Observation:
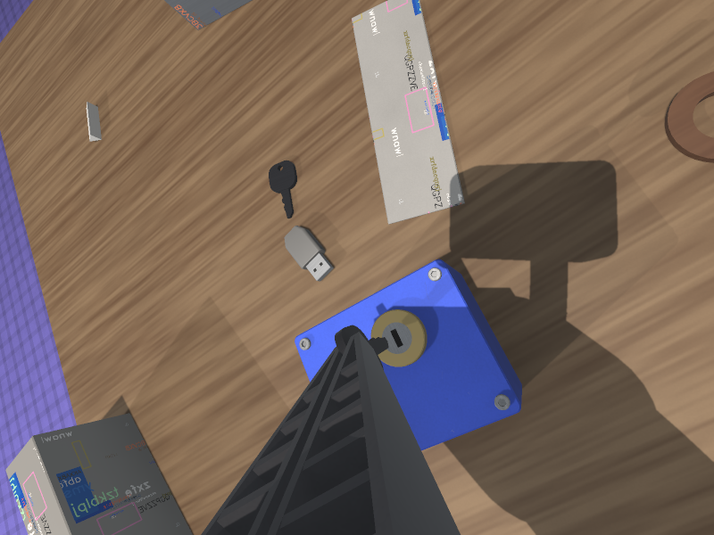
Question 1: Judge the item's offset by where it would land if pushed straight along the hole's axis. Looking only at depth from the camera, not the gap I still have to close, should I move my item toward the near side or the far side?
Toward the near side.
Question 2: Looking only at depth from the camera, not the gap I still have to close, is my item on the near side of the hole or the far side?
It's on the far side.
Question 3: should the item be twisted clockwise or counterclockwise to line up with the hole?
clockwise
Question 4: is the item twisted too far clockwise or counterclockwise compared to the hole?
counterclockwise
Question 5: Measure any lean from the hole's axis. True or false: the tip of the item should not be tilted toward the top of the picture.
True
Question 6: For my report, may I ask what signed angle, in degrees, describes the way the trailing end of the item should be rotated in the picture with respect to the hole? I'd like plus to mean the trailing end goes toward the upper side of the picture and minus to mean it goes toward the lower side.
+6.3°
